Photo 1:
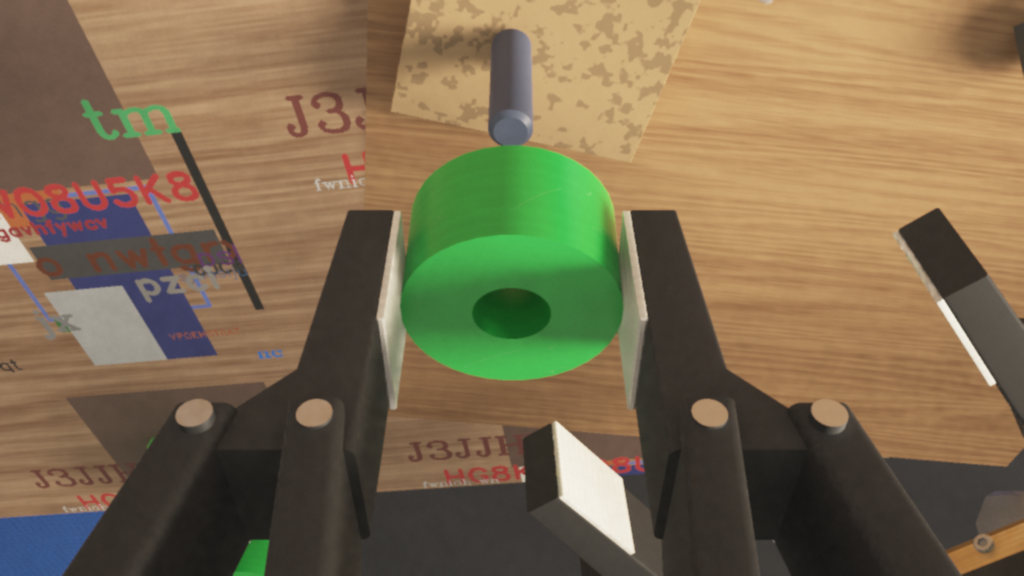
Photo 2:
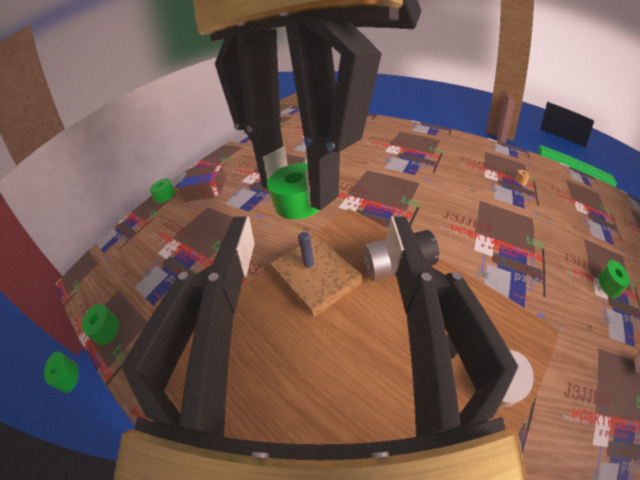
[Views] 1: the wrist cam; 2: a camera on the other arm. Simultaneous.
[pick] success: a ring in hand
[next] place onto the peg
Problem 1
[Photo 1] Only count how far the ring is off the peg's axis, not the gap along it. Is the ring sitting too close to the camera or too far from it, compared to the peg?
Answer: Too close
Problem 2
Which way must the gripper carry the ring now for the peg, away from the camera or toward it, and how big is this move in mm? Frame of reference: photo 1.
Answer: Away from the camera, 1.6 mm.
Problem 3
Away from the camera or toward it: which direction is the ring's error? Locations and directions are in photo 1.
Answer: Toward the camera.
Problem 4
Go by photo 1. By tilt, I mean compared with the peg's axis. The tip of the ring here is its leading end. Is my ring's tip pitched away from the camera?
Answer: No.
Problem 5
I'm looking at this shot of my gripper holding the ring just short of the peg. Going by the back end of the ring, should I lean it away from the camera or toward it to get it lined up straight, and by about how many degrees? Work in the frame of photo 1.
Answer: Toward the camera, 3.4°
